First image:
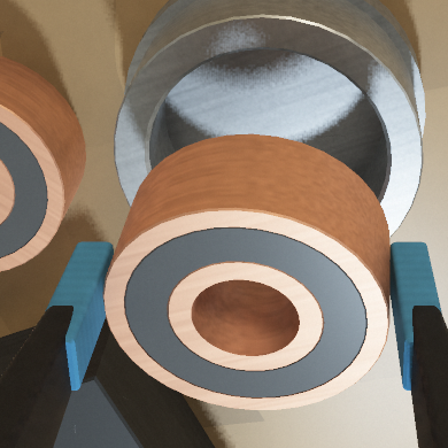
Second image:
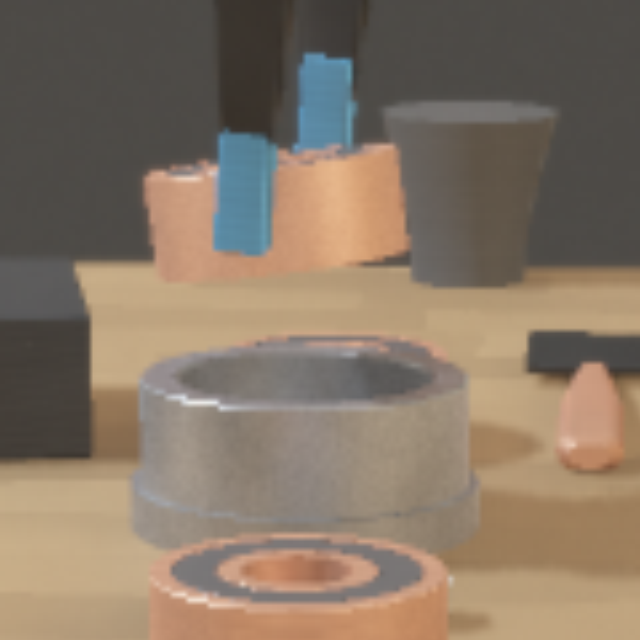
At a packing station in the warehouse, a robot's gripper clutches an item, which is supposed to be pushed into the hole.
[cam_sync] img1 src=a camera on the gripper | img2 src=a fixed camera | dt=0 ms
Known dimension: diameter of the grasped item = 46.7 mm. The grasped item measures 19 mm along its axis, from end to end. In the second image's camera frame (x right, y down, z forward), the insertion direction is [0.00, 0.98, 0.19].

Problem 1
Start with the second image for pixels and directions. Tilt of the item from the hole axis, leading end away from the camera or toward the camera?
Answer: Toward
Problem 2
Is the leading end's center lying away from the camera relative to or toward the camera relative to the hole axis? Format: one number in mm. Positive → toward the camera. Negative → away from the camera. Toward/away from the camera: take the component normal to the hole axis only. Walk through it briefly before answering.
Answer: The second image: leading end at (282, 262), hole at (304, 375)
The first image: leading end at (259, 240), hole at (267, 161)
Let g be the gap along the axis, d the offset away from the second image's camera, and s the offset to the right in the second image
s ≈ -4.1 mm
In the second image it looks 20.7 mm out along the axis: 0.98 g + 0.2 d = 20.7
In the first image it looks 0.5 mm across the axis (right is positive): -0.91 d - 0.41 s = 0.5
Solving: g = 20.9 mm, d = 1.3 mm
Final answer: -1.3
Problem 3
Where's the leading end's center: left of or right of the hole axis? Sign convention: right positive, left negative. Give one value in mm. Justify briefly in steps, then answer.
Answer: Leading end at (282, 262), hole at (304, 375)
Gap along the axis ≈ 20.9 mm
Pushed straight in, it lands at (282, 373)
Its miss has a component of 21.9 px left
Scale that way ≈ 5.39 px/mm
Offset = 21.9 / 5.39 = 4.1 mm
Final answer: -4.1
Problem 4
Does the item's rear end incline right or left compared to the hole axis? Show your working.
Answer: Leading end at (282, 262)
10 mm back along its center line: (276, 209)
If it were straight, that would be at (282, 209)
The difference has a component of 6.6 px left
At about 5.43 px/mm, that's 6.6 / 5.43 = 1.2 mm
Its rear end leans asin(1.2 / 10) = 7° that way, so its leading end points right
Final answer: Left
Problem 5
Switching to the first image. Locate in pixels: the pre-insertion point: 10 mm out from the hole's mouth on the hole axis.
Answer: (264, 188)
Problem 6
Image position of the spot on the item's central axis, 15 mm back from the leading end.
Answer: (248, 301)
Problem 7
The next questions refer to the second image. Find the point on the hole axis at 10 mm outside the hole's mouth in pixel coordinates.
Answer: (304, 322)
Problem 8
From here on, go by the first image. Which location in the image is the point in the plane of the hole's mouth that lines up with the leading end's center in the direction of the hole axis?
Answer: (267, 180)
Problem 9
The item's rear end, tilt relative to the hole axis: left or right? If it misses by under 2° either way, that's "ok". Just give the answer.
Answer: ok
